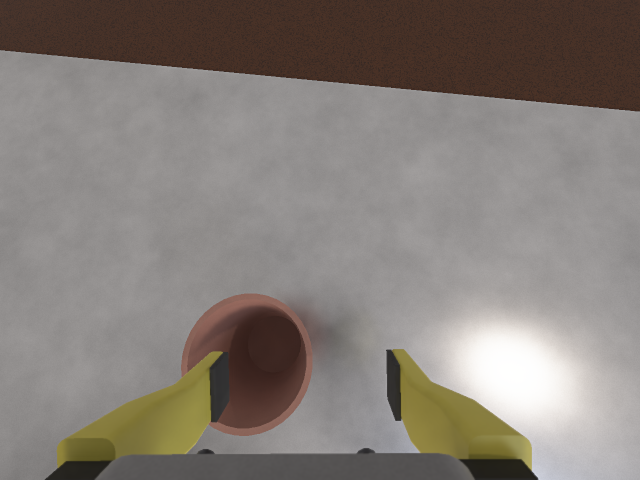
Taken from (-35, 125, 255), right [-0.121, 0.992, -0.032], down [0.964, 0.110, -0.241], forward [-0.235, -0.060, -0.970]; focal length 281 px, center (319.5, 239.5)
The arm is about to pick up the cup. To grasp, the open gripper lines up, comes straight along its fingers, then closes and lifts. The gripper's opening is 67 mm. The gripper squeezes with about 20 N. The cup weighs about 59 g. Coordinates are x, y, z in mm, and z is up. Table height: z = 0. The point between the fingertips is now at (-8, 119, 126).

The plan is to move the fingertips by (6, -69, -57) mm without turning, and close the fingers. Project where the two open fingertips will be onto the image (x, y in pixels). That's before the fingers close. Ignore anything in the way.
(152, 349) and (257, 348)

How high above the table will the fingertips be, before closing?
69 mm

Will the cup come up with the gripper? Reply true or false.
true

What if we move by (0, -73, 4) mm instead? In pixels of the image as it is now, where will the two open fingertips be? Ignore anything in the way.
(61, 354) and (215, 352)

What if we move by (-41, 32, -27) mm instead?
(317, 291) and (440, 289)

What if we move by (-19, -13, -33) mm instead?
(233, 321) and (353, 319)

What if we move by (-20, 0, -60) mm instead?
(267, 321) and (370, 319)
